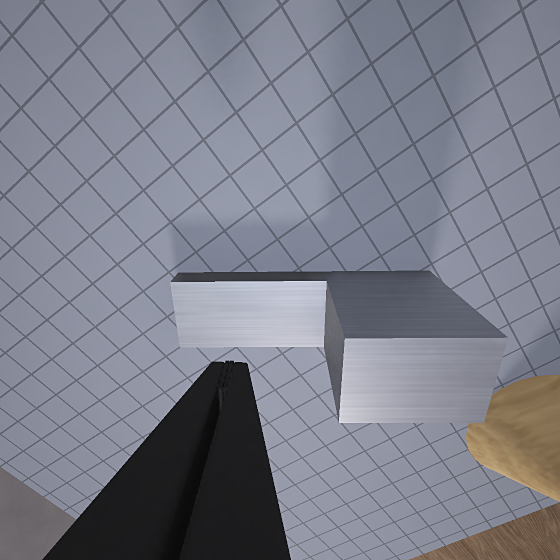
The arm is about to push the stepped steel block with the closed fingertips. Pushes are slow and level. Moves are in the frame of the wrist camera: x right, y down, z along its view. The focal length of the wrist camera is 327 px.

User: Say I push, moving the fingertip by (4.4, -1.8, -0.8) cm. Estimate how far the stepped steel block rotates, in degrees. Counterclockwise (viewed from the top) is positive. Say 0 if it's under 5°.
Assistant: -6

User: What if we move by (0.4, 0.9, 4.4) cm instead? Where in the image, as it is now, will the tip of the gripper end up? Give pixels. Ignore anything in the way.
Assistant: (250, 369)

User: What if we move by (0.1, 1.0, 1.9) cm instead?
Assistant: (238, 387)

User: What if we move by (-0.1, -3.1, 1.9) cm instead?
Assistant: (235, 293)

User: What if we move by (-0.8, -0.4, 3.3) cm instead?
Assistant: (224, 348)
